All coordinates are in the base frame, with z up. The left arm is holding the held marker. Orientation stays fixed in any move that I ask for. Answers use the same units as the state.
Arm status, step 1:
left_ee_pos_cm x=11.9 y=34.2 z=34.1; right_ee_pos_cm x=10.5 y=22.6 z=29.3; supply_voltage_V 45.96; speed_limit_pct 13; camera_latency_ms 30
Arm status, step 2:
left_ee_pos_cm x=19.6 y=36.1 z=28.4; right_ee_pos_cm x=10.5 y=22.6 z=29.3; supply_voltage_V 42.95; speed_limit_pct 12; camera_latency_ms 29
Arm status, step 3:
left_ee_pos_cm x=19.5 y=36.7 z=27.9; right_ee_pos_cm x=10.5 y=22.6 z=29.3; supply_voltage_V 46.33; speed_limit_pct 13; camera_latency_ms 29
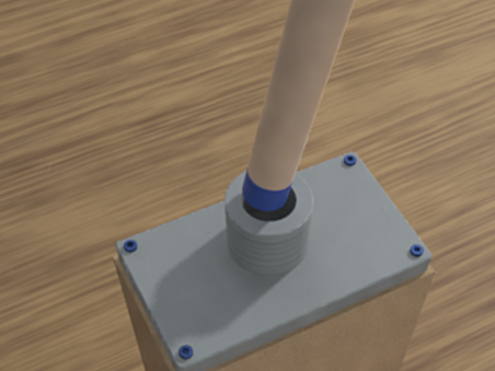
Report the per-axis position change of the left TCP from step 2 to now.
x=-0.1 y=0.6 z=-0.5
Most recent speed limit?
13%
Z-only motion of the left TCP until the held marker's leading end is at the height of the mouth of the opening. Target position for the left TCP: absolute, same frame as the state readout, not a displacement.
x=19.5 y=36.7 z=27.6
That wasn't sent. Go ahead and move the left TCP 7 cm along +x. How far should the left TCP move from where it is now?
x=7.0 y=0.0 z=0.0
